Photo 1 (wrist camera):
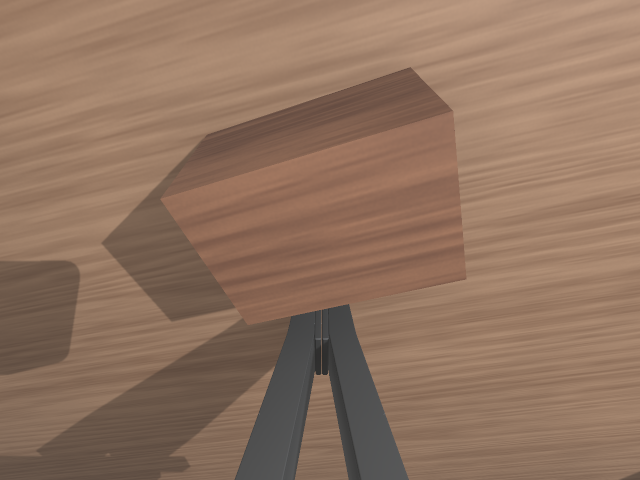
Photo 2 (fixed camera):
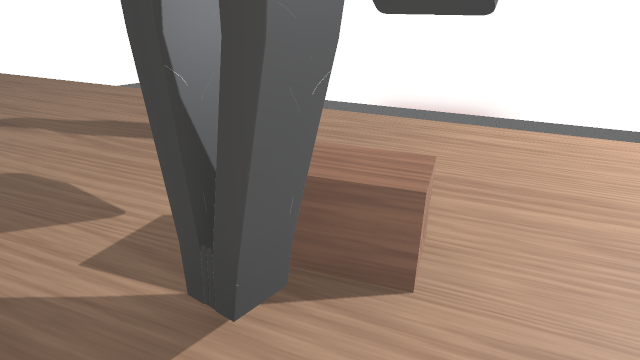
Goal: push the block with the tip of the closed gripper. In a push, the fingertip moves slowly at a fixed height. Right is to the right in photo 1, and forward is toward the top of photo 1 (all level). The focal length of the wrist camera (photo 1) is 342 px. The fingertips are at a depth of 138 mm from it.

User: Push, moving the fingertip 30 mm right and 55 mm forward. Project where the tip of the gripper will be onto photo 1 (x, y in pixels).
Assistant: (419, 199)

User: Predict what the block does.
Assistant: It slides, and turns counterclockwise by about 30° (seen from above).
